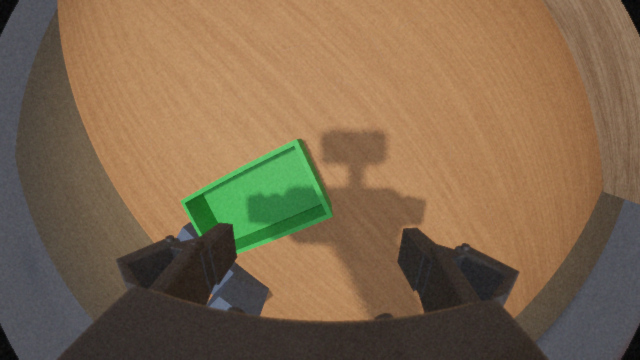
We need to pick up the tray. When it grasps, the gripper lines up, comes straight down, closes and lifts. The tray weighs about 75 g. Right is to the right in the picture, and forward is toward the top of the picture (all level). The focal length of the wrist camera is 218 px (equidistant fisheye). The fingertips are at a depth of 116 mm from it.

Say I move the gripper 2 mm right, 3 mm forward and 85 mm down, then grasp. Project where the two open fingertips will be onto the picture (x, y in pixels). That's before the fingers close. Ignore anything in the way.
(270, 197) and (372, 199)

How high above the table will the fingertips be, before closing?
18 mm

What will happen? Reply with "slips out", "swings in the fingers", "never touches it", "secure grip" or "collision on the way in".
secure grip

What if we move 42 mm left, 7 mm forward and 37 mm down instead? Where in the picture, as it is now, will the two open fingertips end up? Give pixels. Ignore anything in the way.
(203, 207) and (326, 213)

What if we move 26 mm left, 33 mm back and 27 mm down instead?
(224, 260) and (348, 268)
